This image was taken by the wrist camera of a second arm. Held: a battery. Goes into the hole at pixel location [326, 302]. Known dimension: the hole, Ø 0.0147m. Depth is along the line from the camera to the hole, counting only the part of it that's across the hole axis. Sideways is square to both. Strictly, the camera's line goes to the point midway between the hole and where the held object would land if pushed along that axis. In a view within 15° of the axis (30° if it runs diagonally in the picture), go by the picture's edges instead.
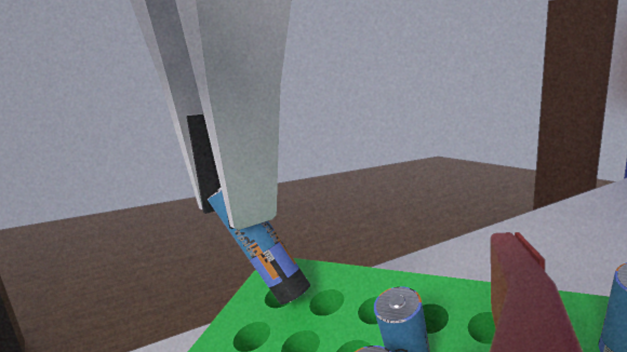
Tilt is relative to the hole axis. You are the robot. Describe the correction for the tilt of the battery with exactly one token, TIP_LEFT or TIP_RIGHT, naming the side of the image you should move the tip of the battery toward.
TIP_LEFT
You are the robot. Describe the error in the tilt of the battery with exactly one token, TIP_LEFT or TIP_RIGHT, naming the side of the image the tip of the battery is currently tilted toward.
TIP_RIGHT
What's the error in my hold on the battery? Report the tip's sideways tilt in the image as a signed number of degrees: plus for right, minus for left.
11°
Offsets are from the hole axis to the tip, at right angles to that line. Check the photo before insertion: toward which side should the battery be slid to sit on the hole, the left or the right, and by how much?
The right, 10.3 mm
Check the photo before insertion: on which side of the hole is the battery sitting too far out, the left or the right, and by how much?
The left, 10.3 mm
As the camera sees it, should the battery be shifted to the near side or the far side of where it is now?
the near side
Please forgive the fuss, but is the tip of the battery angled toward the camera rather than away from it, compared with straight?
Yes
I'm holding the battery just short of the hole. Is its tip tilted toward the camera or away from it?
Toward the camera.
